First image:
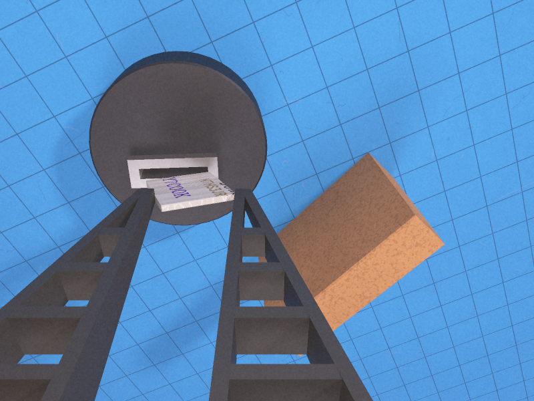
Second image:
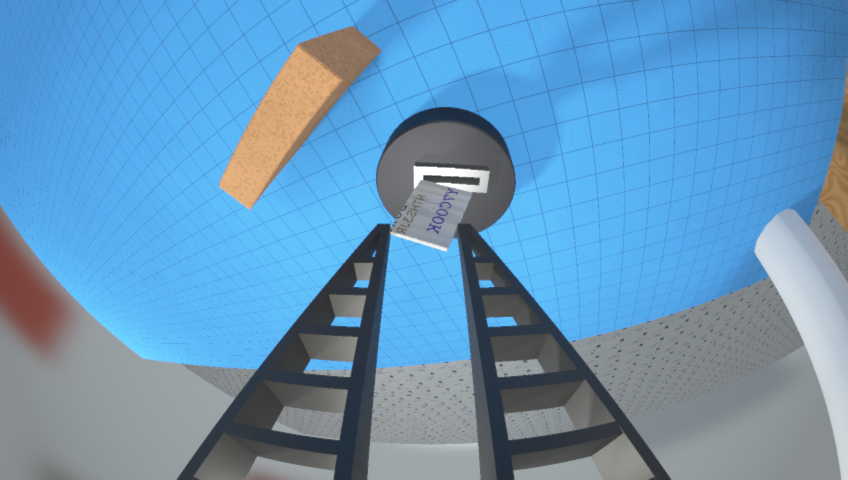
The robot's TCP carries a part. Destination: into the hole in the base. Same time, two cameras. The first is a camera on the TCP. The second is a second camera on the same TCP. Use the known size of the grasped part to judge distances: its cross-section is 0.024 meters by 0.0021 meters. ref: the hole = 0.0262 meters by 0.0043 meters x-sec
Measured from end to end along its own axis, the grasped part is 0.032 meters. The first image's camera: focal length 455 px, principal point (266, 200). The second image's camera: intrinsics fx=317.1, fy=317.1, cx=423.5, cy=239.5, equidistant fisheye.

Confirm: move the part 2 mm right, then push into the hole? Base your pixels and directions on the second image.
Not yet. Swing the part's rear end 17° right and 10° closer to the camera, pivoting on its leading end. Then make that move, and guide it straight in.
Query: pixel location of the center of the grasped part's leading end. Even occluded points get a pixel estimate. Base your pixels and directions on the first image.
(178, 178)
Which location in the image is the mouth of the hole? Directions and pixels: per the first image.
(174, 172)
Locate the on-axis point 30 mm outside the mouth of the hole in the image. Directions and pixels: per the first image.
(165, 211)
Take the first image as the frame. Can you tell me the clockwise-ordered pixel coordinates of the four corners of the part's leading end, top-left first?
(145, 180), (209, 171), (209, 176), (146, 185)
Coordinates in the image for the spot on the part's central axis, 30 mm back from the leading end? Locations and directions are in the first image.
(198, 200)
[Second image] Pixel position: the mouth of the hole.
(451, 179)
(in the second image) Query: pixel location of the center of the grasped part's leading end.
(445, 187)
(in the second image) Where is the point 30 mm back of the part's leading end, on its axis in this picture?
(419, 237)
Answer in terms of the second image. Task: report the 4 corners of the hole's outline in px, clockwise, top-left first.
(422, 174), (480, 177), (479, 185), (422, 182)
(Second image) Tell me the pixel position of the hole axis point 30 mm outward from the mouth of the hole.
(449, 221)
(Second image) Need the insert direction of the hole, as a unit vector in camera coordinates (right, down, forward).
[0.09, -0.67, 0.73]
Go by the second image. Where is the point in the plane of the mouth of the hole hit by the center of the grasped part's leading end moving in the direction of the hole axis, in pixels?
(446, 180)
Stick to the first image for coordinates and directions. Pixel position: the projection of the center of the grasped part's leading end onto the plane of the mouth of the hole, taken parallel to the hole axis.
(179, 172)
